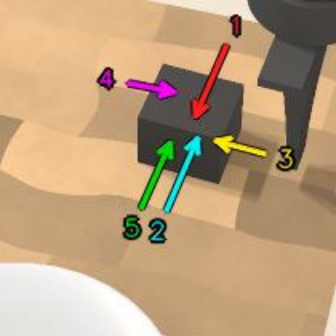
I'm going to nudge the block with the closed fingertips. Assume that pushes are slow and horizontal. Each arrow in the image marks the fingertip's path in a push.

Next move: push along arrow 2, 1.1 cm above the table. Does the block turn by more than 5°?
Yes.
